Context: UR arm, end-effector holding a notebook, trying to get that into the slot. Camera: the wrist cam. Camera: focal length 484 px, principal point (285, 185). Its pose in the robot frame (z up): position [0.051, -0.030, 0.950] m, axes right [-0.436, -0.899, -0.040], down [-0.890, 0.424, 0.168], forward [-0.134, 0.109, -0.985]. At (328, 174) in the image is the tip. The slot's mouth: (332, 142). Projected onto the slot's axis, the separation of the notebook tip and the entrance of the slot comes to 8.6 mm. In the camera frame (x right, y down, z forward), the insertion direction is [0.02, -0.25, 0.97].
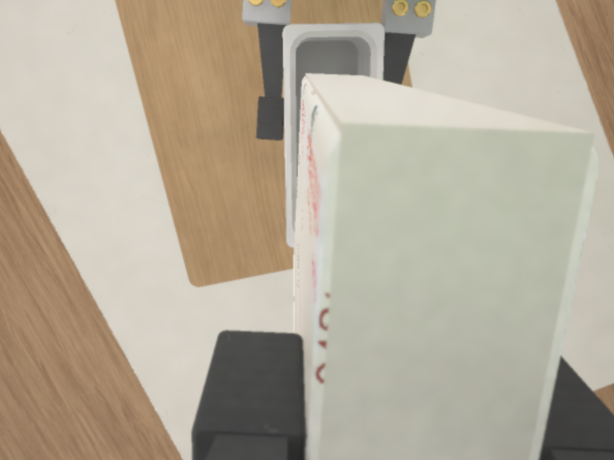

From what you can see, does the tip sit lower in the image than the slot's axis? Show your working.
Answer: Tip at (328, 174), slot at (332, 142)
Gap along the axis ≈ 8.6 mm
Pushed straight in, it lands at (326, 169)
Its miss has a component of 26.7 px down in the image
Scale that way ≈ 2.94 px/mm
Offset = 26.7 / 2.94 = 9.1 mm
Final answer: Yes
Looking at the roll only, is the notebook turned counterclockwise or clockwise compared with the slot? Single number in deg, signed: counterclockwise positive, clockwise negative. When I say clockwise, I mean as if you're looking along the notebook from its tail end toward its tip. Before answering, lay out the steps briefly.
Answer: Across its tip, its midline runs from (297, 173) to (358, 176)
Matched to the slot, that would run from (297, 175) to (358, 174)
So it's rolled about 3° clockwise
Final answer: -3
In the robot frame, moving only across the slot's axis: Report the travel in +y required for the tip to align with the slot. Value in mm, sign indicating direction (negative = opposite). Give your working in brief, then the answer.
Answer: Move right ≈ 1.9 mm, along [-0.44, -0.90, -0.02]
Move down in the image ≈ -9.1 mm, along [-0.90, 0.44, -0.09]
y: 1.9 × -0.9 + -9.1 × 0.44 = -5.7 mm
Final answer: -5.7
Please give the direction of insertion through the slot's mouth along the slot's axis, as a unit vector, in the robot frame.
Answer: [0.09, -0.02, -1.00]
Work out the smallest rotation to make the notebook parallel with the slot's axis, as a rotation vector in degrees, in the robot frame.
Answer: [0, 0, 0]
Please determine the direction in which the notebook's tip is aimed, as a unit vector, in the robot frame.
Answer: [0.09, -0.02, -1.00]
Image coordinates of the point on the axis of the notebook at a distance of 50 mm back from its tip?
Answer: (343, 227)
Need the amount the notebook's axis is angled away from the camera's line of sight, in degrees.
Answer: 14 deg
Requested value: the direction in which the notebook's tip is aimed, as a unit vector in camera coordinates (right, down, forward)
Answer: [0.02, -0.25, 0.97]
